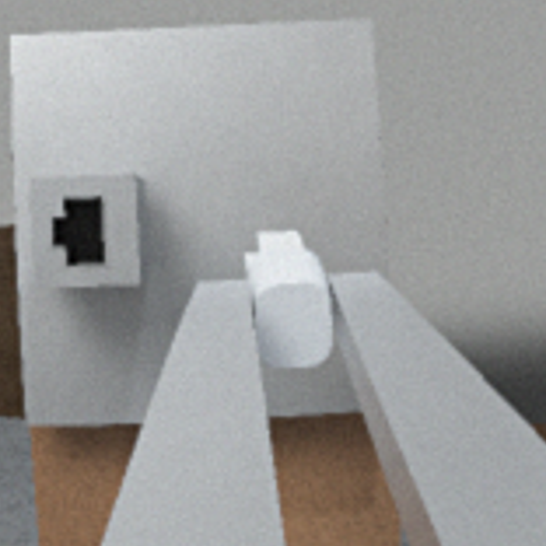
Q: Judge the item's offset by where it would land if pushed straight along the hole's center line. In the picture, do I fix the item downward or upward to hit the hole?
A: Fix it upward in the picture.
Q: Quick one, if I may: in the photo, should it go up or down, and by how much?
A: Up, 5.5 mm
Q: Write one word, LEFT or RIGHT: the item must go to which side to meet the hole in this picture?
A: LEFT
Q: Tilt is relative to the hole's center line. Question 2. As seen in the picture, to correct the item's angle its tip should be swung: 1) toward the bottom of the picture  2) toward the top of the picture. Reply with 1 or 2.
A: 1
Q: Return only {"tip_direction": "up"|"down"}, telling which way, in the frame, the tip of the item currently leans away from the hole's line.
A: {"tip_direction": "up"}
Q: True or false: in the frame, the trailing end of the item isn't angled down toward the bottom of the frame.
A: False
